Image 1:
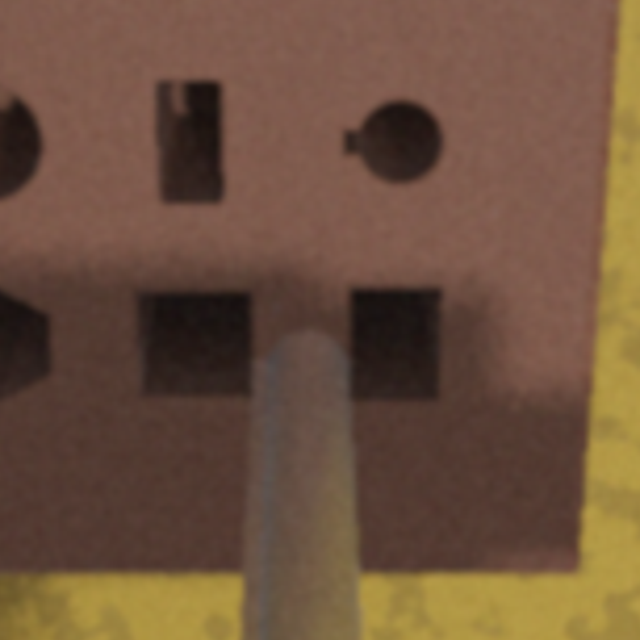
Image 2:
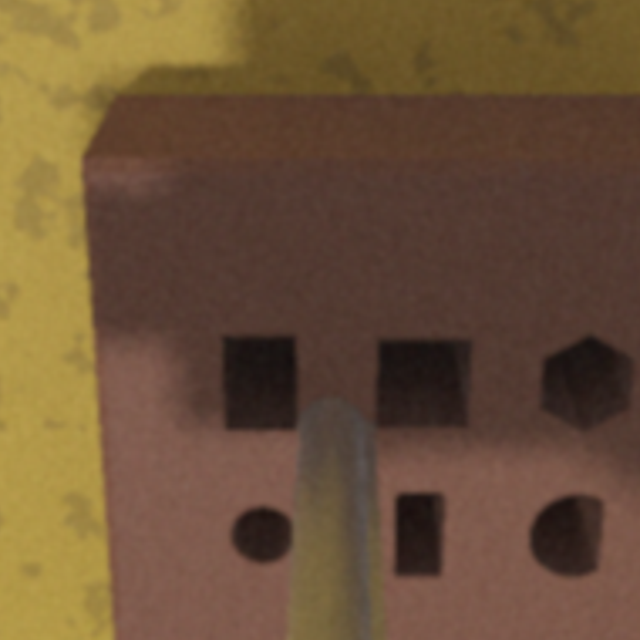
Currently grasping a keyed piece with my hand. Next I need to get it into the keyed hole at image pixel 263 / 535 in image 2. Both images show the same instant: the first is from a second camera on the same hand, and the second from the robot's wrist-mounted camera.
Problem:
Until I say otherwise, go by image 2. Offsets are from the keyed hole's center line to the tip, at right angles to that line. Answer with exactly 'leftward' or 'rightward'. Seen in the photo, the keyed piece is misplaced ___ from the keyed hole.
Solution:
rightward
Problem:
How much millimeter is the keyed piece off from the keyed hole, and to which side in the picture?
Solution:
8 mm to the right
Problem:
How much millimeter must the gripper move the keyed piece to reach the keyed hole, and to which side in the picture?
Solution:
8 mm to the left
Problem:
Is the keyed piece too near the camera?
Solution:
Yes
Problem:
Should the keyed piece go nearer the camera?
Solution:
No
